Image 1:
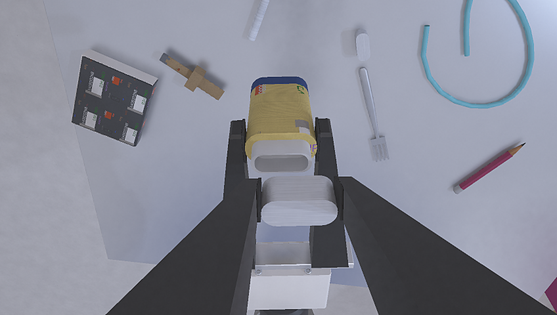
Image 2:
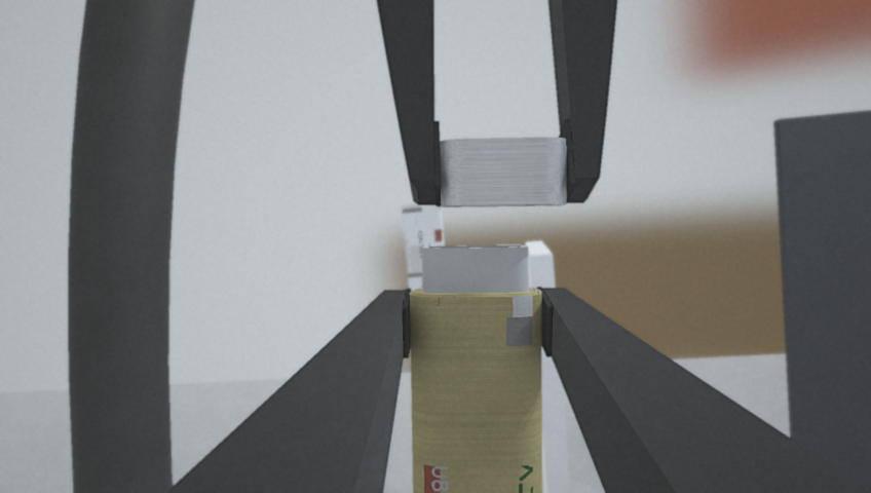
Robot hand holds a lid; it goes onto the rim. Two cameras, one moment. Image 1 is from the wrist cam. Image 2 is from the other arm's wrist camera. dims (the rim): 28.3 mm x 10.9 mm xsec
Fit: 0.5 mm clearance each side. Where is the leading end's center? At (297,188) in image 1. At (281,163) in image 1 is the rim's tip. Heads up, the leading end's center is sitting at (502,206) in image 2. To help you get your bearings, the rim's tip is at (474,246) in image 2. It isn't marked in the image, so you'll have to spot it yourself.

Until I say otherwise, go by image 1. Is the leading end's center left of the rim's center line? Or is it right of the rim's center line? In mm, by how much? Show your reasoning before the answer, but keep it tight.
Leading end at (297,188), rim at (281,163)
Gap along the axis ≈ 10.5 mm
Pushed straight on, it lands at (296,173)
Its miss has a component of 14.4 px right
Scale that way ≈ 2.15 px/mm
Offset = 14.4 / 2.15 = 6.7 mm
Answer: right, 6.7 mm
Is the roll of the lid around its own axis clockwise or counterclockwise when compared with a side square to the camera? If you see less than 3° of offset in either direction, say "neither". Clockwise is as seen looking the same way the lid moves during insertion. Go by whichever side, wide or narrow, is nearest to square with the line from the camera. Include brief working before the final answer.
Across its leading end, its midline runs from (262,188) to (332,187)
Square to the camera, that would run from (262,190) to (332,185)
So it's rolled about 4° clockwise
Answer: clockwise
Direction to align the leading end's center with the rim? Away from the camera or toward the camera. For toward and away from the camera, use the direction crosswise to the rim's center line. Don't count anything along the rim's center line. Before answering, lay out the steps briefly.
Image 1: leading end at (297,188), rim at (281,163)
Image 2: leading end at (502,206), rim at (474,246)
Let g be the gap along the axis, d the offset away from image 1's camera, and s the offset to the right in image 1
s ≈ 6.7 mm
In image 1 it looks 11.2 mm out along the axis: 0.59 g + 0.81 d - 0.03 s = 11.2
In image 2 it looks 10.1 mm out along the axis: 1.0 g - 0.06 d = 10.1
Solving: g = 10.5 mm, d = 6.4 mm
Answer: toward
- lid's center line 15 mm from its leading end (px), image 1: (299,211)
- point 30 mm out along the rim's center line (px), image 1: (282,207)
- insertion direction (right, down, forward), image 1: [-0.01, -0.58, 0.82]
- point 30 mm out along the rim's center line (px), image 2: (473,132)
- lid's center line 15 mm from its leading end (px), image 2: (502,146)
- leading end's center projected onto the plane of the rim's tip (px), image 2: (503,247)
